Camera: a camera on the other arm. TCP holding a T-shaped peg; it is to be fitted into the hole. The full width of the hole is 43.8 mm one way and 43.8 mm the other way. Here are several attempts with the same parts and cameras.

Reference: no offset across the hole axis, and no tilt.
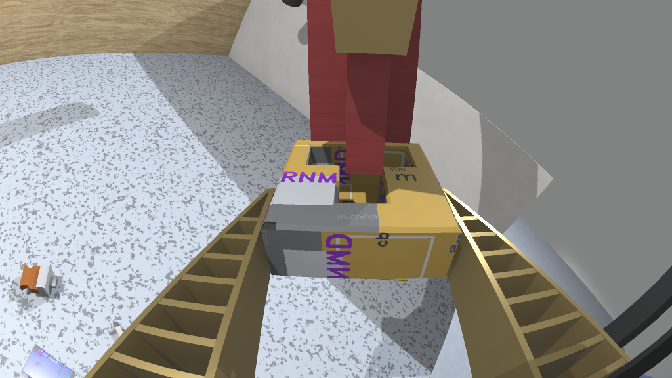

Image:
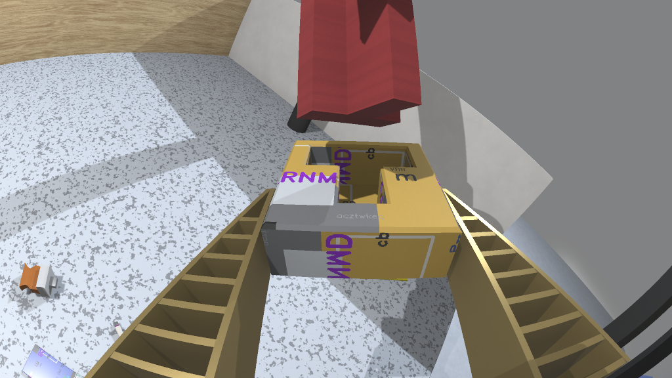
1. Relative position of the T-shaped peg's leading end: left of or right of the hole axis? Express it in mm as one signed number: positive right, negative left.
2.5

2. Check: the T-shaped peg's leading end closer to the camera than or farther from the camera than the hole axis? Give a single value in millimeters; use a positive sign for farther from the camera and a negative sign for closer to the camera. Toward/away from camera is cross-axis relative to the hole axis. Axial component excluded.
-0.6

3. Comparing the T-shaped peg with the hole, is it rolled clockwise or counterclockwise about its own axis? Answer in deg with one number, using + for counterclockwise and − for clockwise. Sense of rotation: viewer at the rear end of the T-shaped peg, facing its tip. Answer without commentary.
31

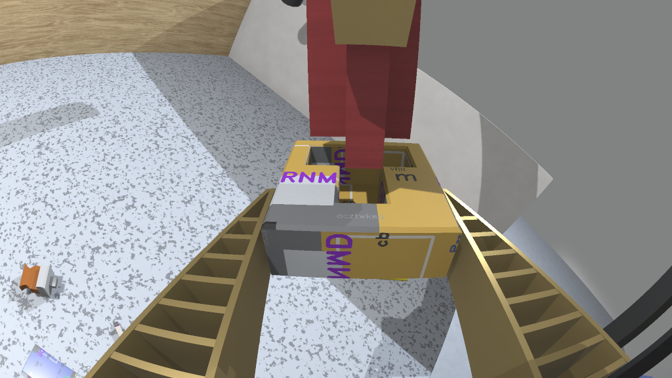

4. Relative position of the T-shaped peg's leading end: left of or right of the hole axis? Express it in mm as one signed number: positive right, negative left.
-0.2

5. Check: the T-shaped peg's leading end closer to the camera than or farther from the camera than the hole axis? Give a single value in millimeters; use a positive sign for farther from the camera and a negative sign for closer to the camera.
-0.2

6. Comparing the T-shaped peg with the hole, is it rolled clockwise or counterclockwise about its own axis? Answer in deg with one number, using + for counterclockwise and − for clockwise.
0

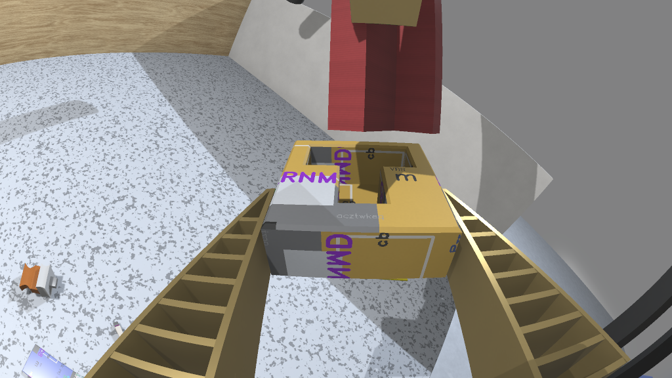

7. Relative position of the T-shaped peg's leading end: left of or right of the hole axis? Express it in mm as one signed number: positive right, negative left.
3.7

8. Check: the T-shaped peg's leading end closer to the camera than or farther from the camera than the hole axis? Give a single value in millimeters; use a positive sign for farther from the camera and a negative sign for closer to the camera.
-5.6

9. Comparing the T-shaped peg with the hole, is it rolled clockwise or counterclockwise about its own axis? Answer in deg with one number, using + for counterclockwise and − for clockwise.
-29

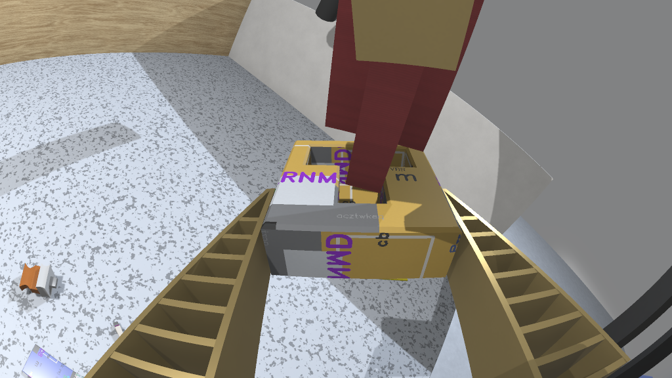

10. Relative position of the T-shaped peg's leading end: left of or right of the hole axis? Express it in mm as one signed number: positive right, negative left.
4.0

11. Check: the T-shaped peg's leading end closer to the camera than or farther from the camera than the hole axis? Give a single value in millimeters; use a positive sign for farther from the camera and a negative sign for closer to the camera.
-1.6

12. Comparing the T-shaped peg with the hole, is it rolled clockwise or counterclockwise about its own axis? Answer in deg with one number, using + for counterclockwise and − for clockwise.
-11
